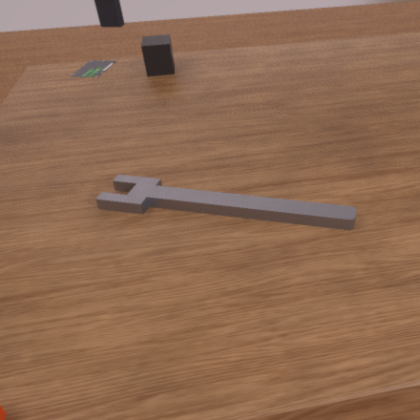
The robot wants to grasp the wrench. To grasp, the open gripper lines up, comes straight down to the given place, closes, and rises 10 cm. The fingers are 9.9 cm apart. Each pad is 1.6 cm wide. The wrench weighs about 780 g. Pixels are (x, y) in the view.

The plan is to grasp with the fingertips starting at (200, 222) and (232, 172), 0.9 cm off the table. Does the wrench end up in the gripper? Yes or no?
Yes
